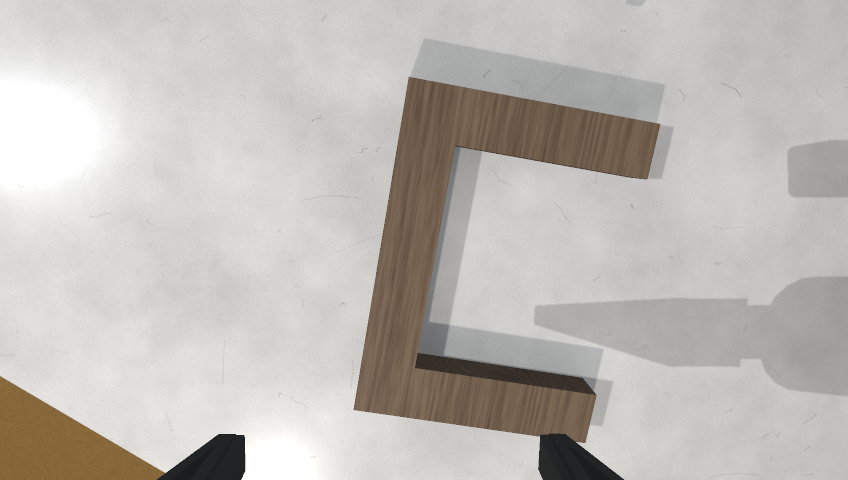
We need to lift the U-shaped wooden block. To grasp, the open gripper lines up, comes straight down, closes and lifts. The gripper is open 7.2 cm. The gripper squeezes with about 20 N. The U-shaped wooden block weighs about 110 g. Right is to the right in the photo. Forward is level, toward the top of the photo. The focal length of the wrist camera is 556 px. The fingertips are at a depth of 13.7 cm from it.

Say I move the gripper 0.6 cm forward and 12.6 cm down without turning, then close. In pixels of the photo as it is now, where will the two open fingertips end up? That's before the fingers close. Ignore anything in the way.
[319, 294] and [473, 296]

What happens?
The fingers miss it, and close on air.

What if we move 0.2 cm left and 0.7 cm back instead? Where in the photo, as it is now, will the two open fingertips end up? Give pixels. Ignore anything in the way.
[240, 478] and [530, 477]

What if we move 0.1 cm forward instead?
[245, 448] and [538, 447]

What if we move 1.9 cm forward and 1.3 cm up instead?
[225, 400] and [555, 401]

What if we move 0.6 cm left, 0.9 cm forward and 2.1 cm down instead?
[242, 382] and [500, 383]

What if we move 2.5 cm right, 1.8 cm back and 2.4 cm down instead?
[358, 461] and [600, 461]
